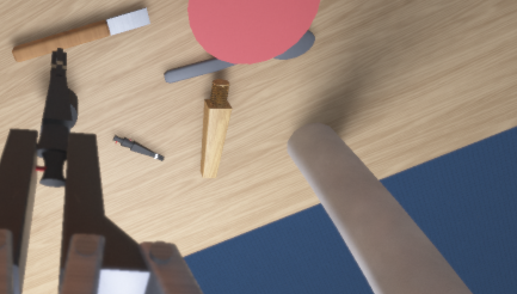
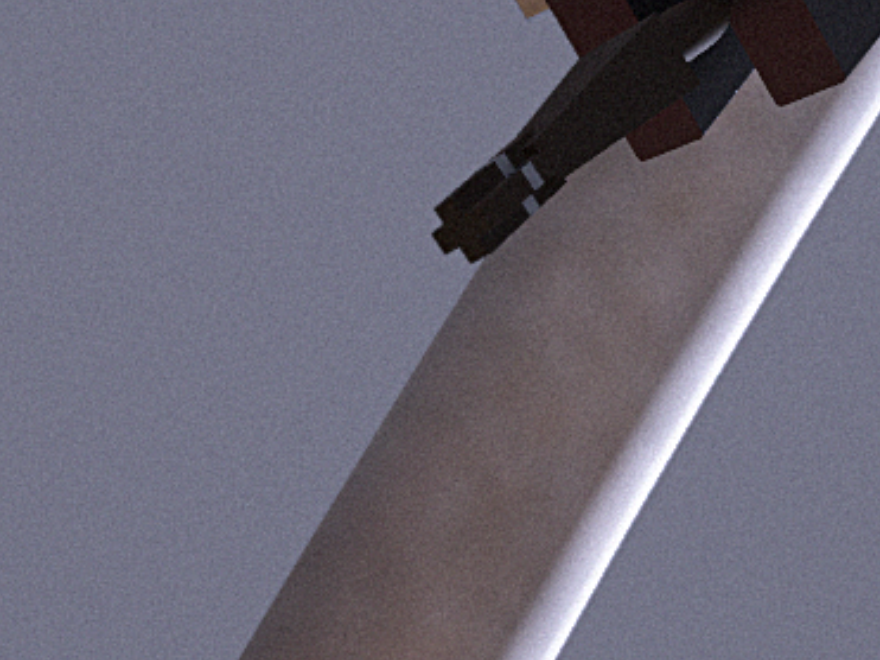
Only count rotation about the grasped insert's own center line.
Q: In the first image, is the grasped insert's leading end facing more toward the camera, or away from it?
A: away
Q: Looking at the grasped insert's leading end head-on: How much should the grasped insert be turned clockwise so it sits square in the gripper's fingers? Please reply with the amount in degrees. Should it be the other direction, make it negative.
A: 6
